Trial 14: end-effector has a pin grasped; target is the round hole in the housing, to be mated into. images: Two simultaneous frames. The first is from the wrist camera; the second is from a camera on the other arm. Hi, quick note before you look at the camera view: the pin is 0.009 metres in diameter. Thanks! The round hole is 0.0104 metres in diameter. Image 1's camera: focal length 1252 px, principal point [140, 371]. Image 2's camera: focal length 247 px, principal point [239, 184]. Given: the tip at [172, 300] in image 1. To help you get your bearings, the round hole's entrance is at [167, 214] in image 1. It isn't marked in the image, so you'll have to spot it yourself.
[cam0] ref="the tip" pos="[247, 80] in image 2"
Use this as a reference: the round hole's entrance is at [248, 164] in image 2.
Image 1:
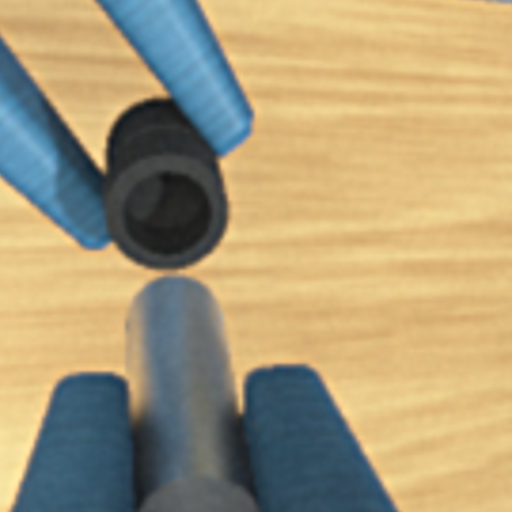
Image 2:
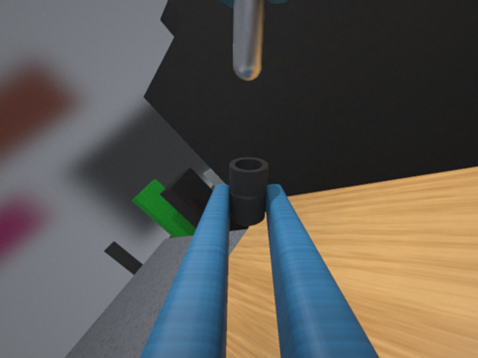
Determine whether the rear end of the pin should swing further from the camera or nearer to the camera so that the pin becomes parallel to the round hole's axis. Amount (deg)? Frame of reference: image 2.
nearer, 3°
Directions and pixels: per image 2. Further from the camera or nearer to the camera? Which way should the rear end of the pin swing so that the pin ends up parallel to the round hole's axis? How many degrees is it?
nearer, 3°
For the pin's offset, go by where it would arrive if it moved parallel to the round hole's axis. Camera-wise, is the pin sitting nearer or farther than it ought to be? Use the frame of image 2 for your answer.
nearer
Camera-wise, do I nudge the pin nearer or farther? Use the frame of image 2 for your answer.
farther
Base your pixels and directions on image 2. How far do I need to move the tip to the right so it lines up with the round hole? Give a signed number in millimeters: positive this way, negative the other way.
1
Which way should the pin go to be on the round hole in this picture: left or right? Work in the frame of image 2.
right
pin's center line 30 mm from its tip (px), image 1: [194, 491]
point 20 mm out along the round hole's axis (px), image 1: [175, 286]
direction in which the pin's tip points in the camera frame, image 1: [-0.03, -0.52, 0.85]
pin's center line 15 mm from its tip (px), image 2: [249, 22]
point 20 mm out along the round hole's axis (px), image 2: [249, 109]
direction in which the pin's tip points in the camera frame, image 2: [-0.03, 0.91, 0.42]
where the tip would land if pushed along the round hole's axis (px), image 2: [245, 167]
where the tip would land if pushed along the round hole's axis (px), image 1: [160, 192]
